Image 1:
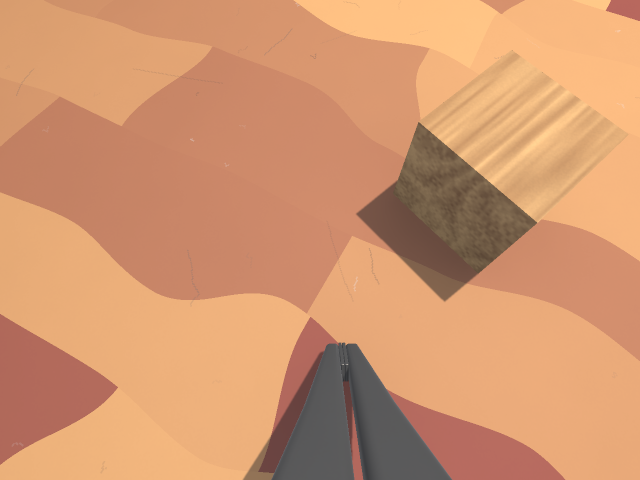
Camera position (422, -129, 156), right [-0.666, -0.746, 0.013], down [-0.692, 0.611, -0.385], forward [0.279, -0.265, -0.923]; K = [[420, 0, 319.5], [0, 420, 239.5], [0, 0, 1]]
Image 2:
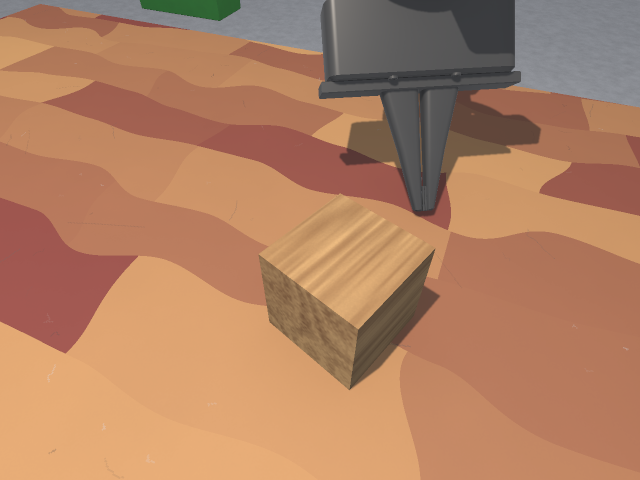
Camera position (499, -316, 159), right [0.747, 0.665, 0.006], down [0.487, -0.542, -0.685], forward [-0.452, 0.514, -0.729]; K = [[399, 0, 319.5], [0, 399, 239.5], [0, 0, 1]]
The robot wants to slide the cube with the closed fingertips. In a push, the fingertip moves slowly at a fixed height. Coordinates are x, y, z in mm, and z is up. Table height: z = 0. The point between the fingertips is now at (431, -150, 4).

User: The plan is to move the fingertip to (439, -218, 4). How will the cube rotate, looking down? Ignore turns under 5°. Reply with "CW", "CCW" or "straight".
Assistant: straight
